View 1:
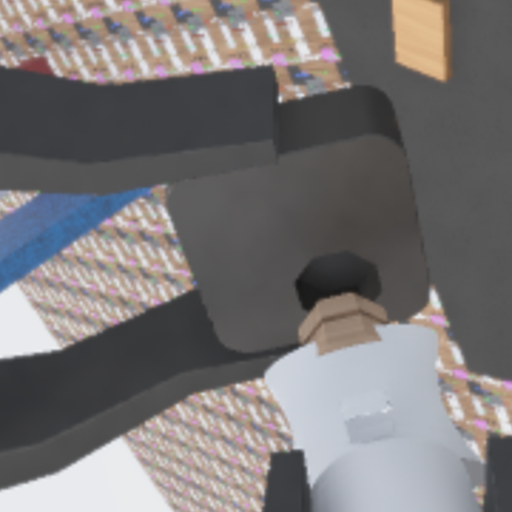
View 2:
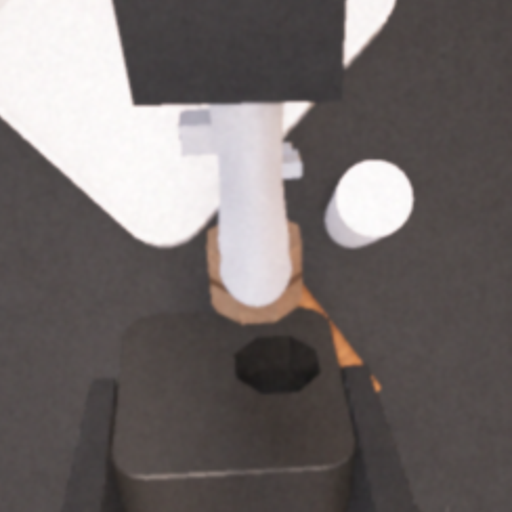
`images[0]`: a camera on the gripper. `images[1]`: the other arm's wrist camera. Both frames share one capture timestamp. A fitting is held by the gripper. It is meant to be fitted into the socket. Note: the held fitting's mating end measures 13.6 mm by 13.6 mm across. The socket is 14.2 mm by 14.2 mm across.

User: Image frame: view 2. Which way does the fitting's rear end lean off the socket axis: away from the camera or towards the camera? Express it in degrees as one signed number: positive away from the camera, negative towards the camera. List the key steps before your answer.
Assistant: If it were straight, the fitting would be seen about 52° from end-on
It's seen about 56° from end-on
Its rear end leans 56 - 52 = 4° away from the camera, so its tip points towards the camera
Final answer: 4

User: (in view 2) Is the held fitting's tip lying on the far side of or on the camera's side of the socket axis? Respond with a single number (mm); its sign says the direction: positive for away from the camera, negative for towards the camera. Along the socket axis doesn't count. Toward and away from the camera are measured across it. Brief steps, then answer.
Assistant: View 2: tip at (256, 300), socket at (276, 363)
View 1: tip at (342, 326), socket at (338, 287)
Let g be the gap along the axis, d the offset away from view 2's camera, and s the offset to the right in view 2
s ≈ -3.2 mm
In view 2 it looks 9.9 mm out along the axis: 0.73 g + 0.69 d + 0.01 s = 9.9
In view 1 it looks -0.2 mm across the axis (right is positive): 1.0 d + 0.02 s = -0.2
Solving: g = 13.7 mm, d = -0.1 mm
Final answer: -0.1

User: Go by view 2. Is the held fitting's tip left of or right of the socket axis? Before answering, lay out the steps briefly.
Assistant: Tip at (256, 300), socket at (276, 363)
Gap along the axis ≈ 13.8 mm
Pushed straight in, it lands at (257, 364)
Its miss has a component of 19.0 px left
Scale that way ≈ 5.9 px/mm
Offset = 19.0 / 5.9 = 3.2 mm
Final answer: left

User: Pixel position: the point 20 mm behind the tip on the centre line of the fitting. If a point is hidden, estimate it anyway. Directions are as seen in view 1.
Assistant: (366, 412)

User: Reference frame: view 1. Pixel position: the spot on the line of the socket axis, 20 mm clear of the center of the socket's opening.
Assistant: (350, 367)

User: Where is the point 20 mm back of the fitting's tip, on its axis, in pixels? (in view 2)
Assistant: (250, 181)

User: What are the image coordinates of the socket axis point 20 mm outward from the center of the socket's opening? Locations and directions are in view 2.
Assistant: (277, 267)

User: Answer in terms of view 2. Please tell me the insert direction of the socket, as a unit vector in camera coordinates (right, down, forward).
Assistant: [0.04, 0.74, 0.67]

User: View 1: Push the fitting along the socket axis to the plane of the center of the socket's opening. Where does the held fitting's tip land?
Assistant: (334, 272)
